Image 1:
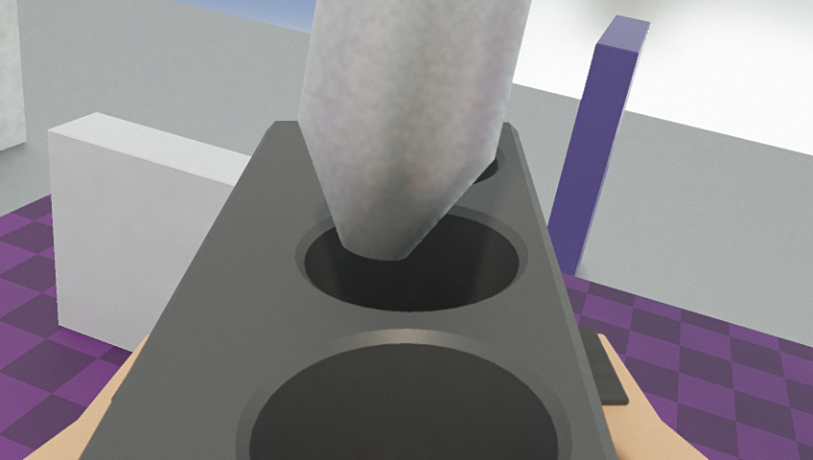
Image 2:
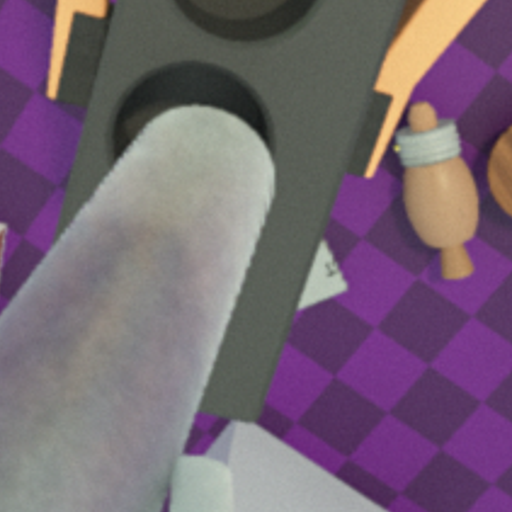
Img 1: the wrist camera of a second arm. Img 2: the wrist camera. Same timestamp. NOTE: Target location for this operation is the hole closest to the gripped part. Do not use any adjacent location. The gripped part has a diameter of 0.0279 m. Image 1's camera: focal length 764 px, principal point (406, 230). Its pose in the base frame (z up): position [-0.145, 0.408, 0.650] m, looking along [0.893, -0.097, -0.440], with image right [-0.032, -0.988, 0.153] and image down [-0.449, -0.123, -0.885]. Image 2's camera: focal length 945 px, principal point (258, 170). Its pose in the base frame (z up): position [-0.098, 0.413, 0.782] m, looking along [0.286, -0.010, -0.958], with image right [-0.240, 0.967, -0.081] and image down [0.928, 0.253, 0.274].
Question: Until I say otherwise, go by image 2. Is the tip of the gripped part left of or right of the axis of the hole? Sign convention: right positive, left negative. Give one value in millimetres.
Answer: 5.8
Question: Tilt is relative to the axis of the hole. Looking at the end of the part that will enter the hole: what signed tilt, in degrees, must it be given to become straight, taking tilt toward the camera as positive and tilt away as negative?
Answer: -5°
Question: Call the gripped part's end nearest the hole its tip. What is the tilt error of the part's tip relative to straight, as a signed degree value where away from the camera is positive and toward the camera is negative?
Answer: -5°
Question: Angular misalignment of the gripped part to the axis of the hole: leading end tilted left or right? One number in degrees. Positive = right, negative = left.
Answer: 14
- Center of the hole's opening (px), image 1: (411, 249)
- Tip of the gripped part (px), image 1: (374, 247)
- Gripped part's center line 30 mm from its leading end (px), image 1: (415, 40)
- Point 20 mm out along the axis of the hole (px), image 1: (411, 121)
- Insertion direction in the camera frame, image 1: [0.00, 0.89, 0.45]
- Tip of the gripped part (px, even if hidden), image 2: (219, 142)
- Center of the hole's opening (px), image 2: (190, 144)
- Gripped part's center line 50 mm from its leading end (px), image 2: (153, 263)
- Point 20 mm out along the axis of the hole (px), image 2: (191, 175)
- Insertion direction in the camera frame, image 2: [-0.07, -0.31, 0.95]
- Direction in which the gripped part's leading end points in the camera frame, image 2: [0.17, -0.40, 0.90]
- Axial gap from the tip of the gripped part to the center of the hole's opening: 1.4 mm
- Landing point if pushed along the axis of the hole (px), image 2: (219, 140)
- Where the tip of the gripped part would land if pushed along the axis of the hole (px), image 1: (375, 256)
